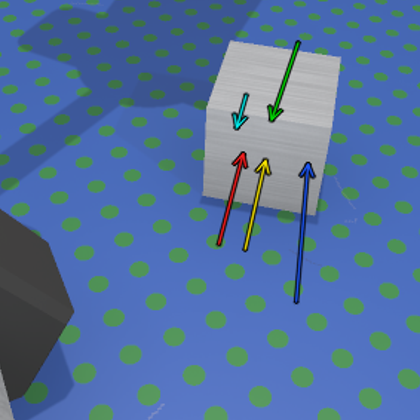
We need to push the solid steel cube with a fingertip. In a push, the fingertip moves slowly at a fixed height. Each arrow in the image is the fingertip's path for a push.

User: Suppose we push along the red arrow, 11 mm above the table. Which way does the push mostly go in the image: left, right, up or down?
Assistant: up

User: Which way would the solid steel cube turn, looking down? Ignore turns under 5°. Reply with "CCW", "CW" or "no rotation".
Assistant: CW
